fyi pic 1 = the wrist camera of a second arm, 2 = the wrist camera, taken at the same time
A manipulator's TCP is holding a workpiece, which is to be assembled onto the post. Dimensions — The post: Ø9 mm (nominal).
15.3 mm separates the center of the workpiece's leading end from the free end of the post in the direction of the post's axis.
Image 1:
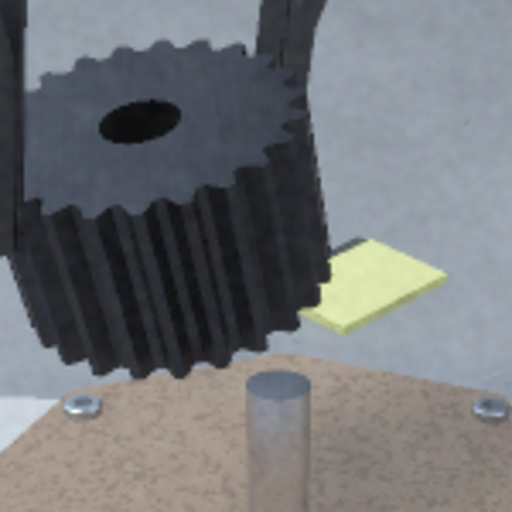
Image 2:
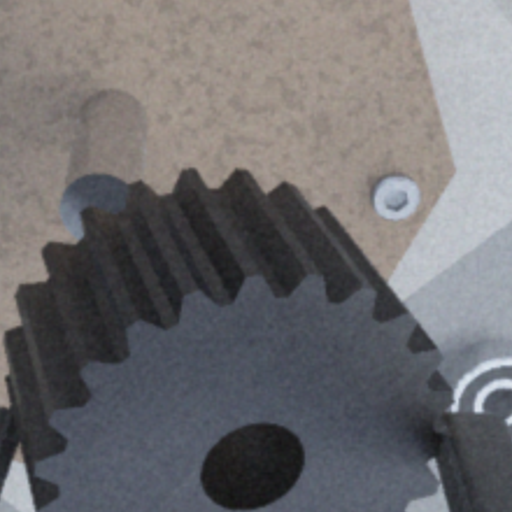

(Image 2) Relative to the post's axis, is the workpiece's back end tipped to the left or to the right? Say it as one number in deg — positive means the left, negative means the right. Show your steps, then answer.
Leading end at [193, 342]
20 mm back along its center line: [247, 455]
If it were straight, that would be at [193, 461]
The difference has a component of 54.1 px to the right
At about 11.07 px/mm, that's 54.1 / 11.07 = 4.9 mm
Its back end leans asin(4.9 / 20) = 14° that way, so its leading end points to the left
=> -14
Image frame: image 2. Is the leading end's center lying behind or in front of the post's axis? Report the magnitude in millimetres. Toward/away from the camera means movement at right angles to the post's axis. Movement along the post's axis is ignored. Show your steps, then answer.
Image 2: leading end at [193, 342], post at [100, 210]
Image 1: leading end at [180, 283], post at [278, 384]
Let g be the gap along the axis, d the offset away from image 2's camera, and s the offset to the right in image 2
s ≈ 10.8 mm
In image 2 it looks 12.0 mm out along the axis: 0.45 g + 0.89 d - 0.08 s = 12.0
In image 1 it looks 12.5 mm out along the axis: 0.89 g + 0.33 d - 0.31 s = 12.5
Solving: g = 15.3 mm, d = 6.7 mm
=> 6.7 mm behind
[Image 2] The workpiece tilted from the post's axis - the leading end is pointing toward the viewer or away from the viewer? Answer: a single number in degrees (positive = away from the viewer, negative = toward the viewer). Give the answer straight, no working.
2
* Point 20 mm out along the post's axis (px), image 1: [278, 241]
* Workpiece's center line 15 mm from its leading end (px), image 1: [153, 175]
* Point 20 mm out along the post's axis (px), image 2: [87, 302]
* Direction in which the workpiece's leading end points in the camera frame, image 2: [-0.27, -0.52, 0.81]
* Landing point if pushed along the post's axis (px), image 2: [193, 270]
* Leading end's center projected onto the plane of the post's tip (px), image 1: [185, 392]
